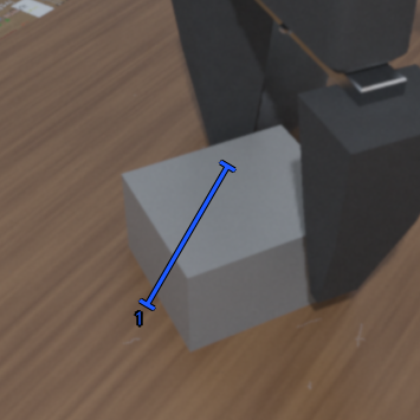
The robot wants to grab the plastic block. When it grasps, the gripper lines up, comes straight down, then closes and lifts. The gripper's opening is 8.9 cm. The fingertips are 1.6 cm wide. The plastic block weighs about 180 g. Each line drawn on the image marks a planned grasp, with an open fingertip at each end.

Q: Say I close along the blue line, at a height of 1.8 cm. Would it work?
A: No.
